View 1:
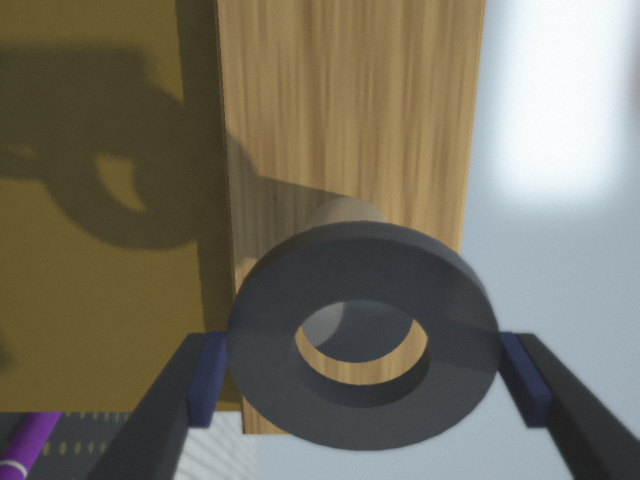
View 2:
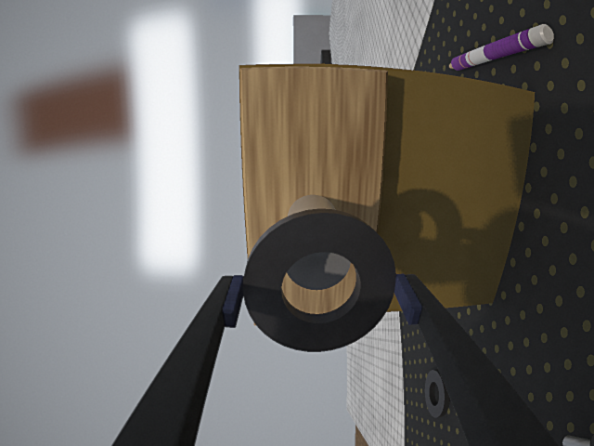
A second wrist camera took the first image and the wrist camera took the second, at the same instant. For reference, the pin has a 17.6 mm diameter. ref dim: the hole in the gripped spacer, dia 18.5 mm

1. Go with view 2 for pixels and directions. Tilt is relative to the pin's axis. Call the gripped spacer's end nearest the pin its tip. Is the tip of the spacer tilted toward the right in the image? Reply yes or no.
no
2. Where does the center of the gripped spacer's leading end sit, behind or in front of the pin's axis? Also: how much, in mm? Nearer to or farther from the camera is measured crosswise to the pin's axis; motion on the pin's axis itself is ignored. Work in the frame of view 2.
1 mm behind
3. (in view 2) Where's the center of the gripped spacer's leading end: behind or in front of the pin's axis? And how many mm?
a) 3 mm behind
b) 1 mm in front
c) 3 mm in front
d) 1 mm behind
d
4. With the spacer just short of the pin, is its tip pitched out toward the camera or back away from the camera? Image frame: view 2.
Back away from the camera
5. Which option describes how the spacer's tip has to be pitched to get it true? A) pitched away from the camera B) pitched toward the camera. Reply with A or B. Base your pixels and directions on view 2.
B
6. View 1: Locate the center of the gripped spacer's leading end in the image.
[360, 335]
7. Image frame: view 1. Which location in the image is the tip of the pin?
[356, 314]
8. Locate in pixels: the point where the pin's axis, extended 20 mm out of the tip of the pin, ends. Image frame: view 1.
[366, 398]
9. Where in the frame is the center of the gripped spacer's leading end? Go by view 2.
[319, 281]
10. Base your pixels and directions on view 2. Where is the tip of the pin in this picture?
[317, 262]
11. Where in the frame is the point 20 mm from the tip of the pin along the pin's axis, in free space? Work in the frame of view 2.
[323, 308]
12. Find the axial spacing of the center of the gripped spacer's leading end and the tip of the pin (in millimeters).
8
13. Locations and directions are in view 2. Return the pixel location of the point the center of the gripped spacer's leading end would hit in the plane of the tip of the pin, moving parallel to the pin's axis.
[317, 265]
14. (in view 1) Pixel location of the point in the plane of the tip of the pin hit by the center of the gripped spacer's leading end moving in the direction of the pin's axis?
[357, 308]
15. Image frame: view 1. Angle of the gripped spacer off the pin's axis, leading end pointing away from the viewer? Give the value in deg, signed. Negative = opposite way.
-7
